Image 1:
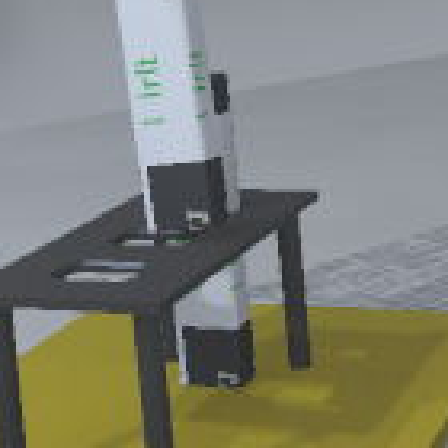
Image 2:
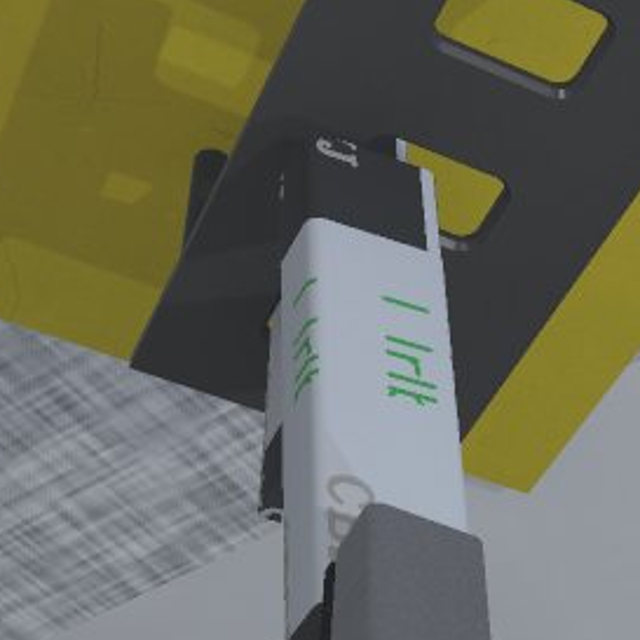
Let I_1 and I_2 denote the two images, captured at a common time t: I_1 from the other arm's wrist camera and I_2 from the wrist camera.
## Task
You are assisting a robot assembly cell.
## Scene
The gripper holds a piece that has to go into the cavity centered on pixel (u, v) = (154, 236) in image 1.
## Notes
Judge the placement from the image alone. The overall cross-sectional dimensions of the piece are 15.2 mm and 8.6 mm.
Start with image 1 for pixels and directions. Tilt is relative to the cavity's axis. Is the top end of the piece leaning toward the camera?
No
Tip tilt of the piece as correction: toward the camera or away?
As correction, the tip should be tilted 6° away from the camera.
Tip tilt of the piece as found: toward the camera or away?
As found, the tip is tilted 6° toward the camera.
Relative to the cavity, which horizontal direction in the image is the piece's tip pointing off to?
Right
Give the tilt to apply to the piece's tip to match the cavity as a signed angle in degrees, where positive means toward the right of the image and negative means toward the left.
-2°
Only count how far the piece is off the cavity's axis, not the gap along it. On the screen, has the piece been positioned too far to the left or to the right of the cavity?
It has been positioned too far to the right.
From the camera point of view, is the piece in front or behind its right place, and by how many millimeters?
In front, 4.0 mm
